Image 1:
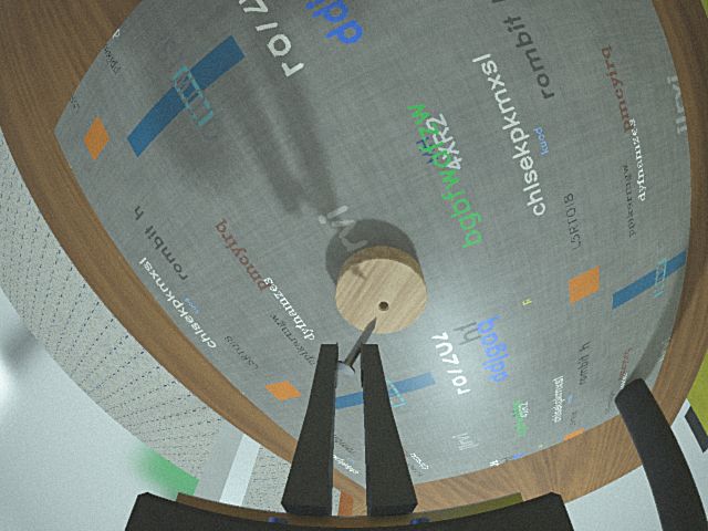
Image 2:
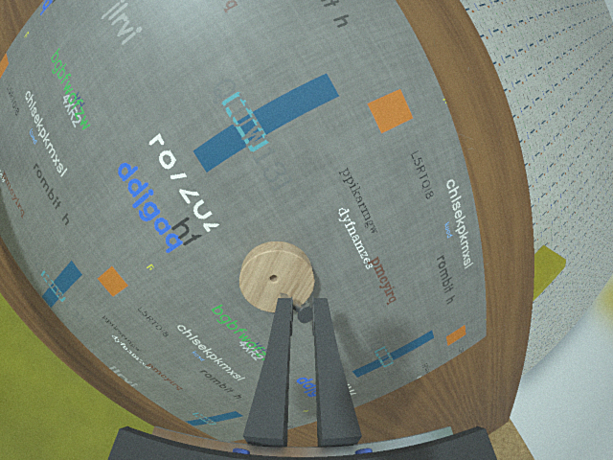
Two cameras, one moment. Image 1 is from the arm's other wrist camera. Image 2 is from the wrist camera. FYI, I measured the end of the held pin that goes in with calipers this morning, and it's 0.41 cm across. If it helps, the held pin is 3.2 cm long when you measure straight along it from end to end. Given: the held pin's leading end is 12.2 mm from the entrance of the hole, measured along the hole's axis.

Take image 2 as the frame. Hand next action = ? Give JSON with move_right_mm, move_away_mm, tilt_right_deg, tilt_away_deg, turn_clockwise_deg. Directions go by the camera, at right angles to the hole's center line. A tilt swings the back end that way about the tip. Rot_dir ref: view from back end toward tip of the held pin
{"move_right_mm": -3.6, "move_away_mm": -2.0, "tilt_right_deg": -22, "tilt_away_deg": 14, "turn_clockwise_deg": 0}
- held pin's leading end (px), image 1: (376, 317)
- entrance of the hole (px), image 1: (383, 306)
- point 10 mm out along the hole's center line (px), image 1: (383, 318)
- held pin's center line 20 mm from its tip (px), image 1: (357, 348)
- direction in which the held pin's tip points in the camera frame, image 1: [0.47, -0.61, 0.64]
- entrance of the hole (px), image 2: (273, 279)
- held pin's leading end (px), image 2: (280, 293)
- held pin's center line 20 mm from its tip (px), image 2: (295, 306)
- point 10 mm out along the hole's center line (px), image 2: (273, 288)
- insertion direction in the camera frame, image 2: [-0.10, -0.40, 0.91]
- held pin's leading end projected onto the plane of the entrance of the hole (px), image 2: (279, 281)
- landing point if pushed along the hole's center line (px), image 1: (377, 302)
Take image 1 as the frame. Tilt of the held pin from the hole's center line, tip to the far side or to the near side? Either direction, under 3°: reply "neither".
near side
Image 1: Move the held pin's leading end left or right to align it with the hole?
right
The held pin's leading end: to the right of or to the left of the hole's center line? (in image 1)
left
